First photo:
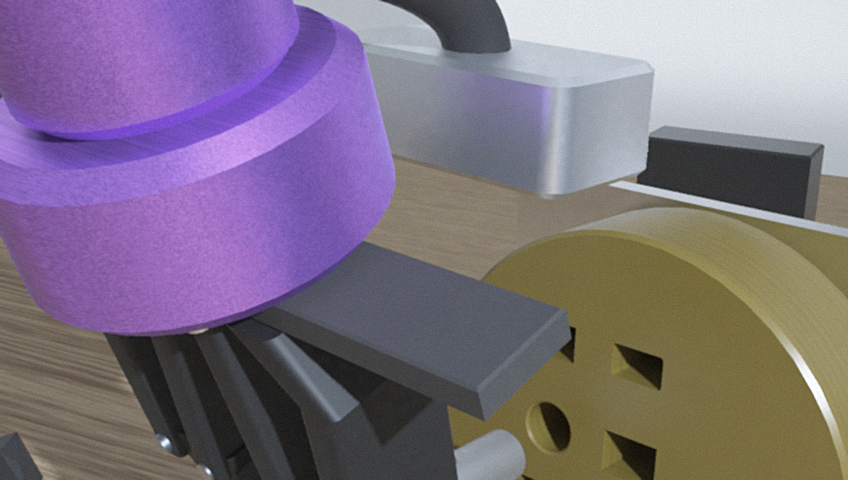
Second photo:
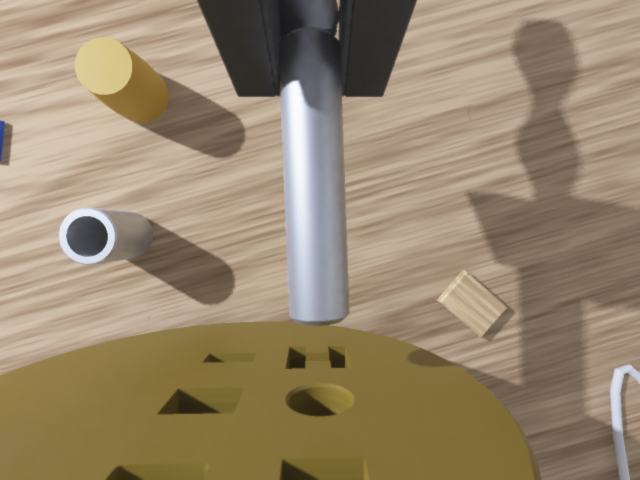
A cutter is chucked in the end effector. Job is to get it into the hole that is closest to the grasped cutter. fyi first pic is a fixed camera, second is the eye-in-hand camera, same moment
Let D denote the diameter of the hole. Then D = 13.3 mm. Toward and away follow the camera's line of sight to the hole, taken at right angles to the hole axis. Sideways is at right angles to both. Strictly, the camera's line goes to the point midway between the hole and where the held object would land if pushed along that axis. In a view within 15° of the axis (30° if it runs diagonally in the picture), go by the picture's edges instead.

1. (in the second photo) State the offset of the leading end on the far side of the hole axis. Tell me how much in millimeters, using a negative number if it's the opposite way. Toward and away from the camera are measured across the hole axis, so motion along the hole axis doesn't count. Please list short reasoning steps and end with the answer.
The second photo: leading end at (319, 319), hole at (319, 398)
The first photo: leading end at (507, 452), hole at (548, 428)
Let g be the gap along the axis, d the offset away from the second photo's camera, and s the offset to the right in the second photo
s ≈ 0.0 mm
In the second photo it looks 15.3 mm out along the axis: 0.9 g + 0.44 d = 15.3
In the first photo it looks 1.0 mm across the axis (down is positive): 0.76 d - 0.65 s = 1.0
Solving: g = 16.4 mm, d = 1.3 mm
Answer: 1.3
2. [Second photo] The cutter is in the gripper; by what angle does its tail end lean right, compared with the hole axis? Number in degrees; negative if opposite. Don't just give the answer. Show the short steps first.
Leading end at (319, 319)
50 mm back along its center line: (310, 82)
If it were straight, that would be at (318, 81)
The difference has a component of 8.2 px left
At about 4.78 px/mm, that's 8.2 / 4.78 = 1.7 mm
Its tail end leans asin(1.7 / 50) = 2° that way, so its leading end points right
Answer: -2
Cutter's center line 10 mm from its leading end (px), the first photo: (482, 466)
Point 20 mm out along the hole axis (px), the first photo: (498, 452)
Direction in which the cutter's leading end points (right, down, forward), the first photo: [0.65, -0.19, 0.73]
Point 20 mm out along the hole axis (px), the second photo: (319, 303)
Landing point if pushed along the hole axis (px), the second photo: (319, 395)
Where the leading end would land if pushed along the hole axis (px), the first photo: (547, 432)
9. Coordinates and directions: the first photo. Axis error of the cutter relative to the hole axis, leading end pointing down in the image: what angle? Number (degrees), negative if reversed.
-2
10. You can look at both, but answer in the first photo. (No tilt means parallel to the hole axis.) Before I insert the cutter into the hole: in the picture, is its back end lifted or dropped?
Dropped
